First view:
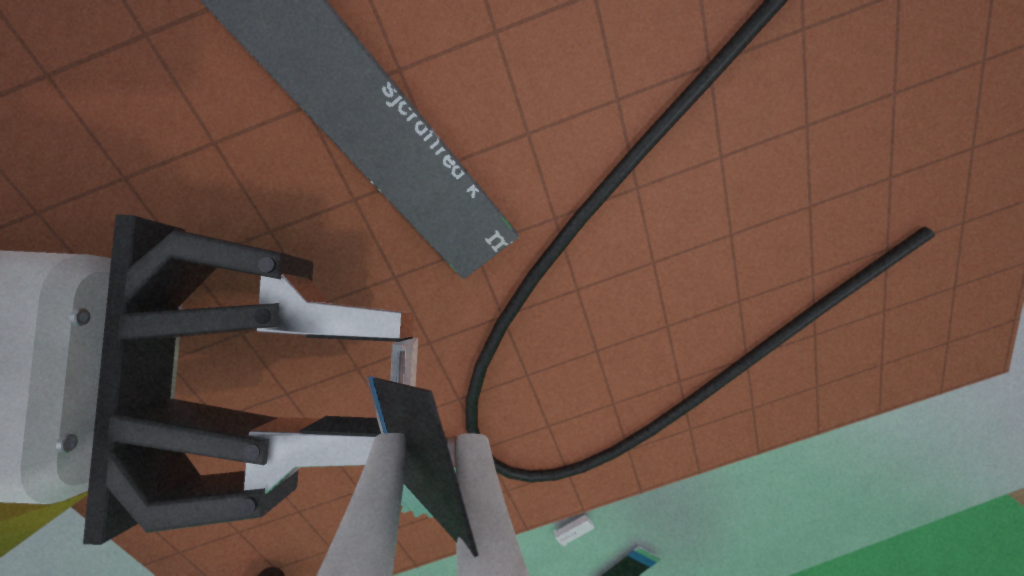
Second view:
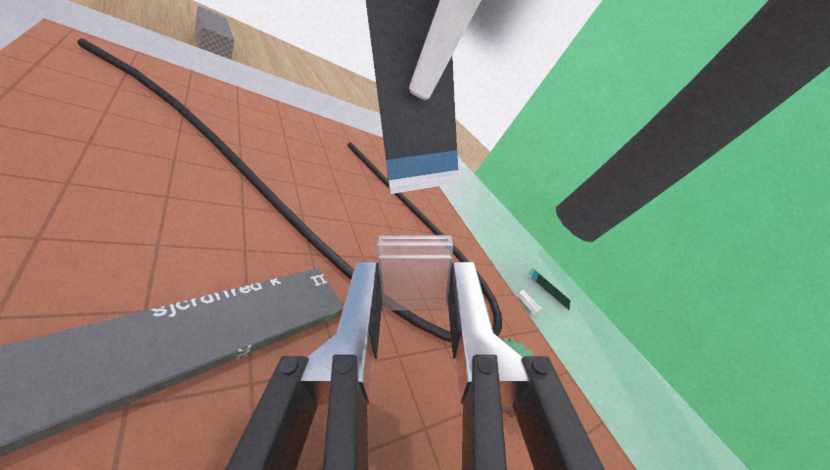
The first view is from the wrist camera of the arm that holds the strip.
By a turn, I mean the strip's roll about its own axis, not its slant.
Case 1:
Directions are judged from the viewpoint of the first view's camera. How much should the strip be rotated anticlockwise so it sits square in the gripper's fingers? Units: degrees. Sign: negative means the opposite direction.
-20

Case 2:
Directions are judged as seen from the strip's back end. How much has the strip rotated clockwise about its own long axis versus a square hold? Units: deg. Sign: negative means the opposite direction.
-20

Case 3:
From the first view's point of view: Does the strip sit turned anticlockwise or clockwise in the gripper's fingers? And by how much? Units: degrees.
20° anticlockwise
